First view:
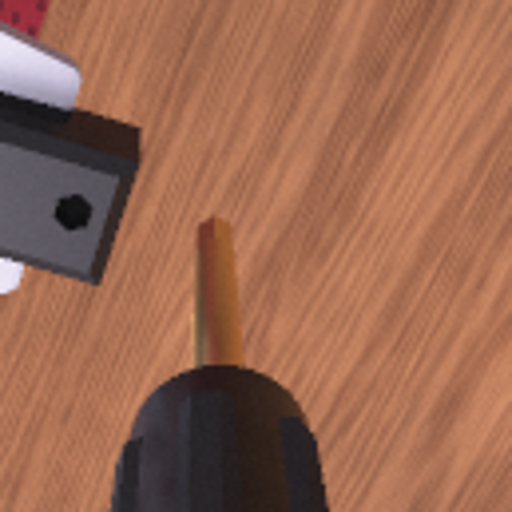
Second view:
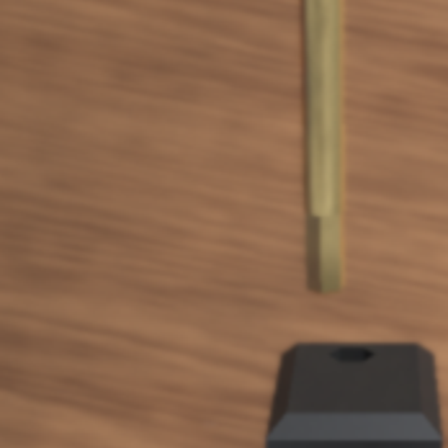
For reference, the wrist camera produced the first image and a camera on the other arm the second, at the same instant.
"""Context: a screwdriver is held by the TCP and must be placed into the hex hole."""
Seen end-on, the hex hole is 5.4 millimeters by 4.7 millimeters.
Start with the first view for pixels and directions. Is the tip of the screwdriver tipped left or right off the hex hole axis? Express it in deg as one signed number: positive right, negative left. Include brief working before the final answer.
Tip at (214, 233)
50 mm back along its center line: (218, 390)
If it were straight, that would be at (240, 396)
The difference has a component of 21.8 px left
At about 10.76 px/mm, that's 21.8 / 10.76 = 2.0 mm
Its tail end leans asin(2.0 / 50) = 2° that way, so its tip points right
Final answer: 2
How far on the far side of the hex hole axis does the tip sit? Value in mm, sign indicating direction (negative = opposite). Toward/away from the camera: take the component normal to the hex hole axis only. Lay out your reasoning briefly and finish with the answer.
The first view: tip at (214, 233), hex hole at (73, 212)
The second view: tip at (325, 289), hex hole at (351, 354)
Let g be the gap along the axis, d the offset away from the first view's camera, and s the offset to the right in the first view
s ≈ 18.3 mm
In the first view it looks -0.8 mm out along the axis: 0.29 g + 0.94 d - 0.18 s = -0.8
In the second view it looks 8.0 mm out along the axis: 0.95 g + 0.09 d + 0.31 s = 8.0
Solving: g = 2.3 mm, d = 2.0 mm
Final answer: 2.0
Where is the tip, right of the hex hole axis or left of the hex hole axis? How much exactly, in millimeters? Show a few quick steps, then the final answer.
Tip at (214, 233), hex hole at (73, 212)
Gap along the axis ≈ 2.2 mm
Pushed straight in, it lands at (213, 228)
Its miss has a component of 140.9 px right
Scale that way ≈ 7.69 px/mm
Offset = 140.9 / 7.69 = 18.3 mm
Final answer: Right, 18.3 mm
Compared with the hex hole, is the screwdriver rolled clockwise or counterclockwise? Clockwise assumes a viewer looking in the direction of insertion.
Counterclockwise
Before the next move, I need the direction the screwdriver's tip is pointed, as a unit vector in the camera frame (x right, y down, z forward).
[-0.04, -0.37, 0.93]
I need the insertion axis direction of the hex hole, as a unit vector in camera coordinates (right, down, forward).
[-0.08, -0.38, 0.92]
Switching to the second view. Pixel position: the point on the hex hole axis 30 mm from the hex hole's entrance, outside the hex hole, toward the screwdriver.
(349, 83)
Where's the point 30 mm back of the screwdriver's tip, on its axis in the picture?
(321, 40)
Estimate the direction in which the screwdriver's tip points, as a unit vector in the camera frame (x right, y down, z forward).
[0.00, 0.91, 0.42]
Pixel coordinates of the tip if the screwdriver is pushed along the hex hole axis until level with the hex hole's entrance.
(325, 306)
